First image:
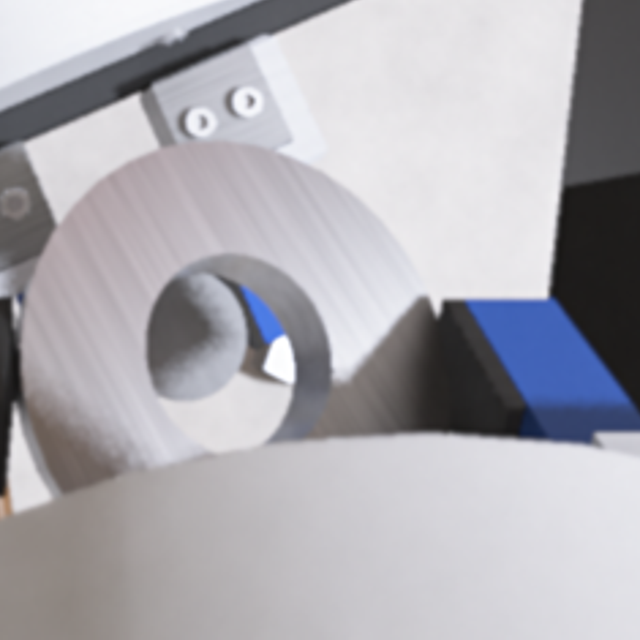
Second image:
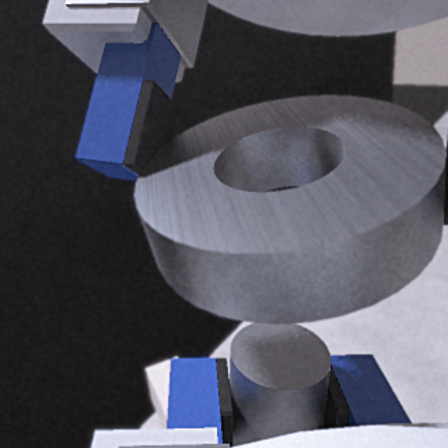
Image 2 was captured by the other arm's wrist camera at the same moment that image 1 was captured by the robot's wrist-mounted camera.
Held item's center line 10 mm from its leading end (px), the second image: (279, 167)
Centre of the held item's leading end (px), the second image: (287, 218)
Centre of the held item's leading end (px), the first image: (208, 363)
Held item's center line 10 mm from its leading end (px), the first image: (233, 353)
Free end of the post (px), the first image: (182, 333)
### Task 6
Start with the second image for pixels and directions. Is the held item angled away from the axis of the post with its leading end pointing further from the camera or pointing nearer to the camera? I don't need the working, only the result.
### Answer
Further
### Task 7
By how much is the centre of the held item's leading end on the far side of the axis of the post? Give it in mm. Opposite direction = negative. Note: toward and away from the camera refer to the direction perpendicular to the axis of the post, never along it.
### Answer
0.7
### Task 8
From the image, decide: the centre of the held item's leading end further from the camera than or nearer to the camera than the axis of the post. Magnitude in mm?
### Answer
Further, 0.7 mm
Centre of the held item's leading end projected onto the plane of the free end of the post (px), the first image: (183, 337)
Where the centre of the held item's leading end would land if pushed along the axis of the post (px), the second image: (279, 349)
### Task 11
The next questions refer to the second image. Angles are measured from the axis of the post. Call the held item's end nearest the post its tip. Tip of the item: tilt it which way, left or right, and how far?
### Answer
11° to the left
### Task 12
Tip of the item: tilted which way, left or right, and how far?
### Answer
11° to the right
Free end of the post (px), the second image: (279, 351)
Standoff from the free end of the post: 27.7 mm
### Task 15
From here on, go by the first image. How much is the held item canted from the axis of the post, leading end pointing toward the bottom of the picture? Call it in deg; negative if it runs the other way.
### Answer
12
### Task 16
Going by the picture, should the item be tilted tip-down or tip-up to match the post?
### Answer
tip-up
